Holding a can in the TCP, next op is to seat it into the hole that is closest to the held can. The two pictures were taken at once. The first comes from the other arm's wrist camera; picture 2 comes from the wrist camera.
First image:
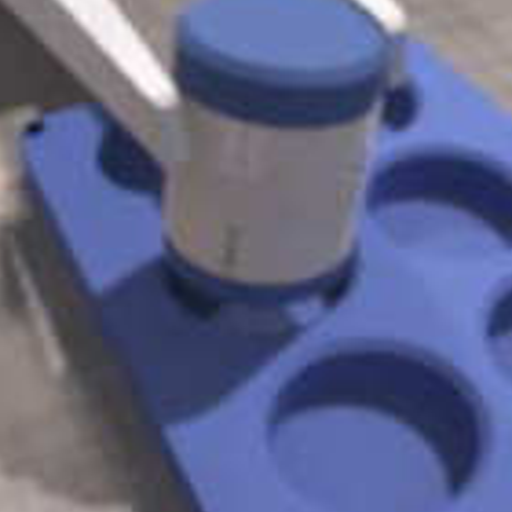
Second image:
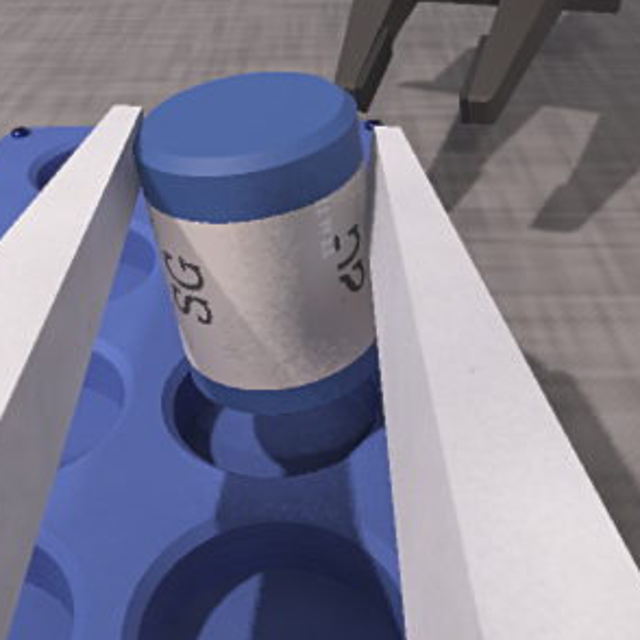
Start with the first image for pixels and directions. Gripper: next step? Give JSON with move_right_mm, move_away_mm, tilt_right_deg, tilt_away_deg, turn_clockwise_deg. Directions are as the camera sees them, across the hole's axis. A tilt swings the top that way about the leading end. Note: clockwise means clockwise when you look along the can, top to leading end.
{"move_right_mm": 0.8, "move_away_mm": 4.5, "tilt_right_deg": -7, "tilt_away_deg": -3, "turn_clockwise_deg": 0}
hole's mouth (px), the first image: [258, 259]
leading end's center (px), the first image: [254, 251]
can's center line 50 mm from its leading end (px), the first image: [283, 30]
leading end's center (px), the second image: [288, 353]
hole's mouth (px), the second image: [275, 391]
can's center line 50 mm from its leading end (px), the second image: [243, 117]
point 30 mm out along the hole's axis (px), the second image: [270, 261]
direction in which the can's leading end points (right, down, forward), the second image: [0.14, 0.86, 0.49]
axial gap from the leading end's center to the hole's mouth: 6.2 mm
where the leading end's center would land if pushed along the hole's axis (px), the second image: [289, 378]
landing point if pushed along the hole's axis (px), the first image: [255, 273]
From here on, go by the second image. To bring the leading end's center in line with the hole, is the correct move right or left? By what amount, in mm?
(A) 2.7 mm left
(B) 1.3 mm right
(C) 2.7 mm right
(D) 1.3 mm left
A
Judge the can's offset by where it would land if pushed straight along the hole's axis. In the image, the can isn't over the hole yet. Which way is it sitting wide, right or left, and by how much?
Right, 2.7 mm
